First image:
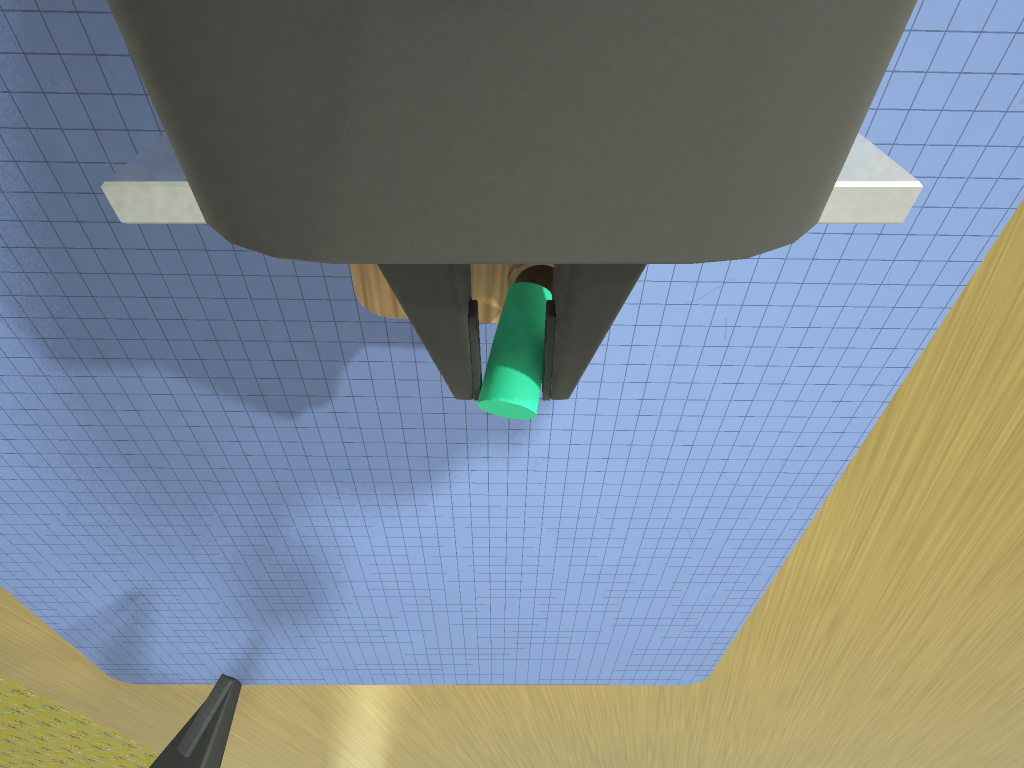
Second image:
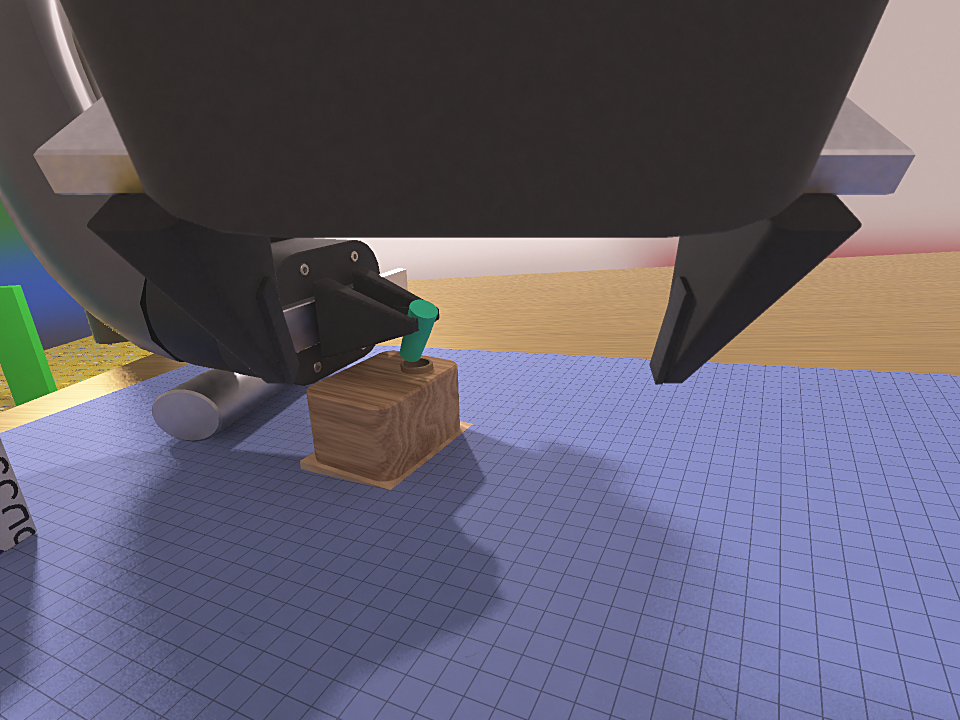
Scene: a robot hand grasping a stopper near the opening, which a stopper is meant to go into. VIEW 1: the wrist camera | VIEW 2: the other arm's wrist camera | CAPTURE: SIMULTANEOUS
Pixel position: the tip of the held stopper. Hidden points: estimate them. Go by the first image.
(530, 293)
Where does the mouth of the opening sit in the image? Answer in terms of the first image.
(540, 287)
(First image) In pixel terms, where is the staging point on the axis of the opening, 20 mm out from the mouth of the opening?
(543, 346)
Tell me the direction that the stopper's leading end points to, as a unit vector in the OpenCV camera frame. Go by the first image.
[0.19, -0.93, 0.30]
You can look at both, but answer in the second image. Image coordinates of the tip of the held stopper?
(410, 354)
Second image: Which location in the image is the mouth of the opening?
(416, 362)
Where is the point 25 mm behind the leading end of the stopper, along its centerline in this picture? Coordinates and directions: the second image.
(423, 311)
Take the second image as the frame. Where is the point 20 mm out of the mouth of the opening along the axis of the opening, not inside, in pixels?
(413, 320)
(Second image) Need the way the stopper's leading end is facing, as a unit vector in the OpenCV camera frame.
[-0.29, 0.70, 0.65]
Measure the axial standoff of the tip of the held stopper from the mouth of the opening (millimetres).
5 mm
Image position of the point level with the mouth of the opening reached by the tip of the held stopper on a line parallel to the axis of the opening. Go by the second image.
(410, 364)
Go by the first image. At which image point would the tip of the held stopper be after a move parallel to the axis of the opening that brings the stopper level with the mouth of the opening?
(529, 281)
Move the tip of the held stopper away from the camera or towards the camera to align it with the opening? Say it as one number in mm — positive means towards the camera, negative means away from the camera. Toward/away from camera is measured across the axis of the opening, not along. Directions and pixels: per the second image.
-1
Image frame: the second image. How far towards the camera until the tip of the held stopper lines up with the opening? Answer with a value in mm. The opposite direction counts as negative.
-1
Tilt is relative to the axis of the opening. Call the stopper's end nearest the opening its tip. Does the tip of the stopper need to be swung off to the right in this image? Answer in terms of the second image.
Yes.
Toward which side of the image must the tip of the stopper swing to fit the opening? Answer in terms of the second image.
Right
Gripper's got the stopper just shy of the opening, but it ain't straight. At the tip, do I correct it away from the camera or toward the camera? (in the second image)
Toward
